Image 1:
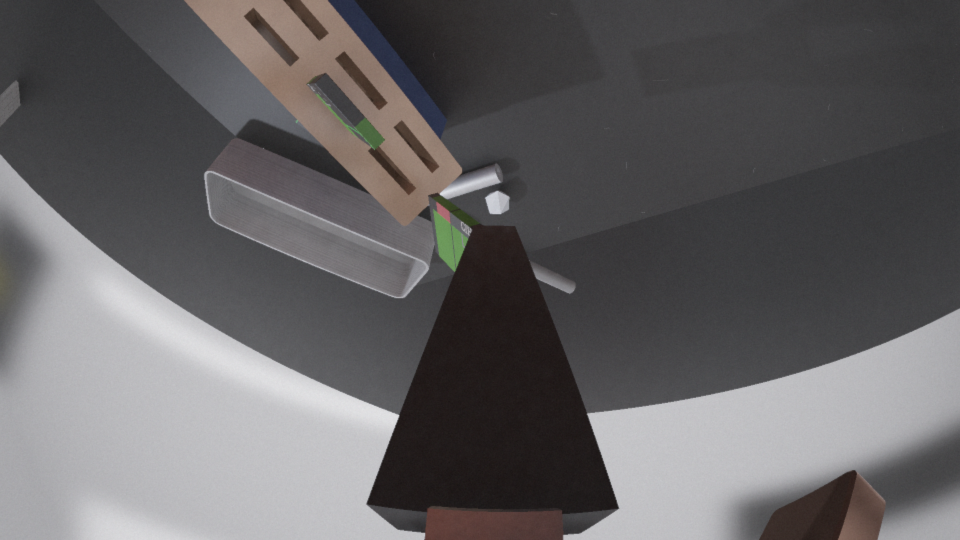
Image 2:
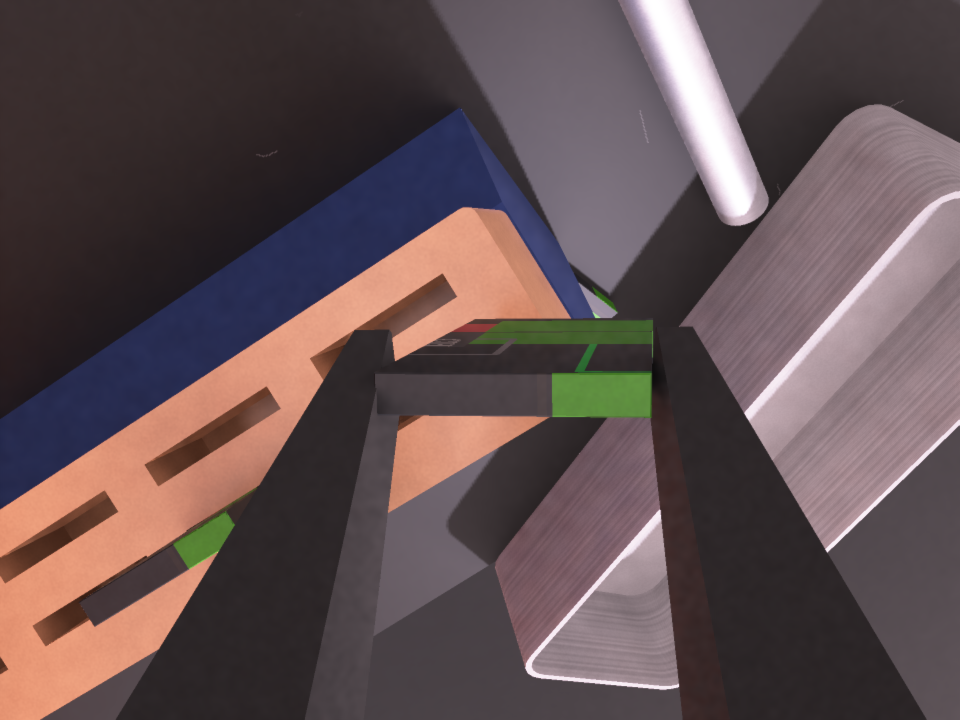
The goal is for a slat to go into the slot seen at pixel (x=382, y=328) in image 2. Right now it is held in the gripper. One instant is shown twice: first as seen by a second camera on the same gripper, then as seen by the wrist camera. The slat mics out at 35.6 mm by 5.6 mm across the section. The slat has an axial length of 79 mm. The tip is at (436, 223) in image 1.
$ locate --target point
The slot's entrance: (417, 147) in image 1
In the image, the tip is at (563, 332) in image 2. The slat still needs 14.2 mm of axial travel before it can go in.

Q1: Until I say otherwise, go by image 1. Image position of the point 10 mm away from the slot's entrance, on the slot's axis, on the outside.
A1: (424, 150)
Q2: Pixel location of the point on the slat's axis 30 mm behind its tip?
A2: (460, 245)
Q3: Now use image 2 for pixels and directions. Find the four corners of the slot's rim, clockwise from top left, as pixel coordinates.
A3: (309, 358), (442, 273), (457, 296), (324, 381)
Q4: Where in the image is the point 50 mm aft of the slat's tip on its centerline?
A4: (535, 364)
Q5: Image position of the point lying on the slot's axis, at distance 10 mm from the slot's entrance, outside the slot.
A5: (370, 332)
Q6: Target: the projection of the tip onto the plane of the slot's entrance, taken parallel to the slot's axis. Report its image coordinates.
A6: (568, 325)
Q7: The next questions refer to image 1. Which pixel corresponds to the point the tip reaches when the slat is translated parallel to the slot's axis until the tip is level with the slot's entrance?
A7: (426, 214)
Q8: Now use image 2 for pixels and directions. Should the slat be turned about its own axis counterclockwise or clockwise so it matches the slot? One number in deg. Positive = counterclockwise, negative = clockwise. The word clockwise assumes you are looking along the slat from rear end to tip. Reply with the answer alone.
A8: 31
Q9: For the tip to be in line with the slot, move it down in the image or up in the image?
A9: down
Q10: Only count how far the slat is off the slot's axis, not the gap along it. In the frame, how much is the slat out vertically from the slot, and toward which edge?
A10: 1.2 mm, toward the top edge
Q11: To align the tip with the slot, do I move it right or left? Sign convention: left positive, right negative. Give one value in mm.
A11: 41.1
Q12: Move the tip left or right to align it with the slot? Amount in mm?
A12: left, 41.1 mm
